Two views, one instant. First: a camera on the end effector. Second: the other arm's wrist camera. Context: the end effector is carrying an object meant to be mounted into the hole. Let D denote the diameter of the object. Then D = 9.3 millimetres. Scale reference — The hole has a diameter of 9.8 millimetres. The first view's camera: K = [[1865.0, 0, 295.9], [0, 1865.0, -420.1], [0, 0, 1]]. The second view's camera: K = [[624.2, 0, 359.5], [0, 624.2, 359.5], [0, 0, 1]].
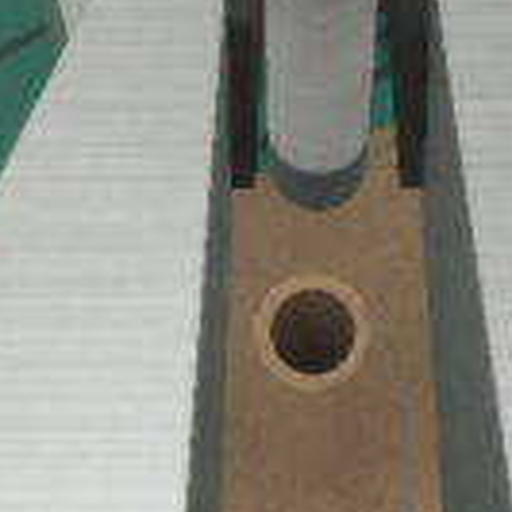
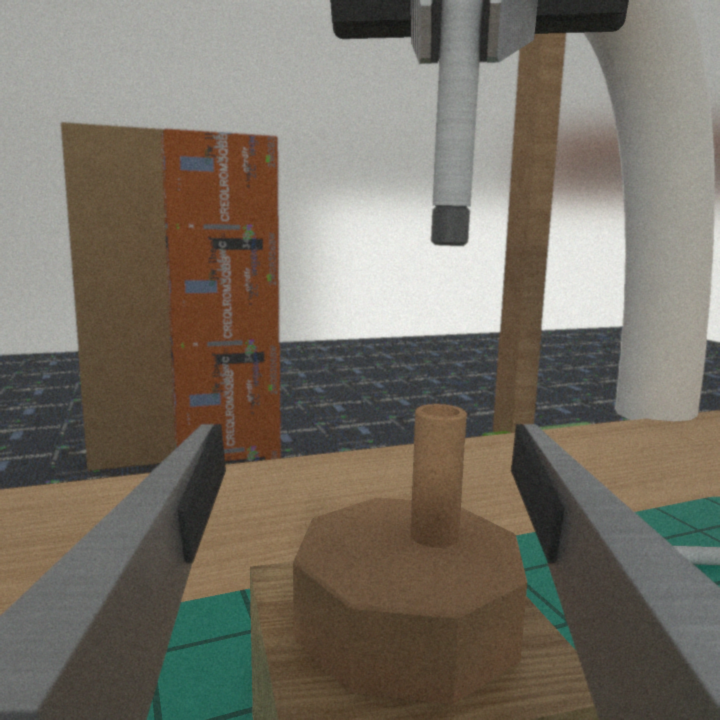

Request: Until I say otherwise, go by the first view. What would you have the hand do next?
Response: It's lined up and straight, so push it straight in.
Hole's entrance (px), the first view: (312, 331)
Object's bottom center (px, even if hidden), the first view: (317, 168)
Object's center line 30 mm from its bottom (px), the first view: (320, 16)
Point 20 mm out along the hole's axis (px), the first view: (314, 262)
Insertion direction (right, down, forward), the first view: [-0.01, 0.67, 0.75]
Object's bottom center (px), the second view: (449, 245)
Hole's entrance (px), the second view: (440, 410)
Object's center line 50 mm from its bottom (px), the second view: (461, 25)
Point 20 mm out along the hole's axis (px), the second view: (444, 335)
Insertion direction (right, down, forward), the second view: [-0.02, 0.98, 0.21]
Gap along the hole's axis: 42.7 mm
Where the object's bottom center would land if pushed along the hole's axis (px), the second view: (441, 411)
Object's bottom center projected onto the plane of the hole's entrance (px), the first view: (312, 330)
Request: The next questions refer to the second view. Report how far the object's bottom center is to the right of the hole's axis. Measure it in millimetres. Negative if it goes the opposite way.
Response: 0.0
